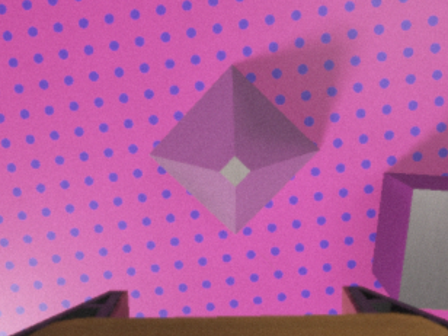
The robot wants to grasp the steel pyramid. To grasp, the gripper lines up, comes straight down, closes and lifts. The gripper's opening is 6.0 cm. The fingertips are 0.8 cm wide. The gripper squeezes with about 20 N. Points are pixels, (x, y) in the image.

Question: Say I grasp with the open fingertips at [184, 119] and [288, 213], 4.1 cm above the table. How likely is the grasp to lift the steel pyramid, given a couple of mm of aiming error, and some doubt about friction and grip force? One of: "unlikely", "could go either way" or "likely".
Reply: could go either way
